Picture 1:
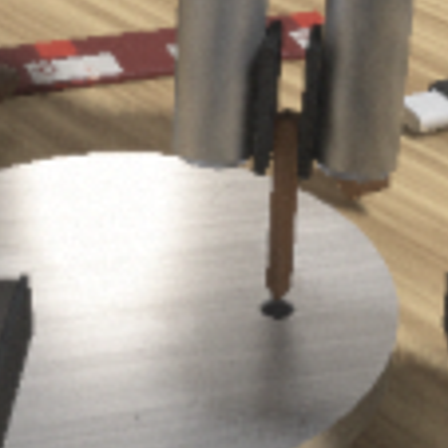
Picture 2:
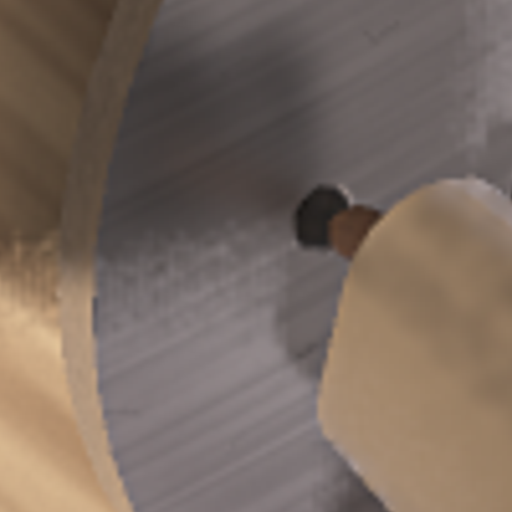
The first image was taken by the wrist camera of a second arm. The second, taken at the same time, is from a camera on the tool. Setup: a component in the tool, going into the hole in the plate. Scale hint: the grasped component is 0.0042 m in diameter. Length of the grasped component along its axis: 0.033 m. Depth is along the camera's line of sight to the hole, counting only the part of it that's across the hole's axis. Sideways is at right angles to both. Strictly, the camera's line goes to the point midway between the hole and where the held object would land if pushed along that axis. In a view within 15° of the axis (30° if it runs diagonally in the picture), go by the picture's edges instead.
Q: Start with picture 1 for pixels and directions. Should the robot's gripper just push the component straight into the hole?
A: Yes. It's lined up and straight, so guide it straight in.
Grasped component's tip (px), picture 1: [277, 297]
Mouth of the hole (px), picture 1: [277, 308]
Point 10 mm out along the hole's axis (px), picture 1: [280, 257]
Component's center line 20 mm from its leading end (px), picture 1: [284, 190]
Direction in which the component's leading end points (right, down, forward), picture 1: [-0.06, 0.86, 0.52]
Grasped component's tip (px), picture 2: [338, 224]
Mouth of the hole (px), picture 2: [324, 218]
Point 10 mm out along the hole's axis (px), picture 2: [389, 246]
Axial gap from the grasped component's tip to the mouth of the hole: 2.2 mm
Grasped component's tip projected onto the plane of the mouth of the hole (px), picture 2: [324, 218]
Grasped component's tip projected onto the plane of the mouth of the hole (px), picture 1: [277, 308]
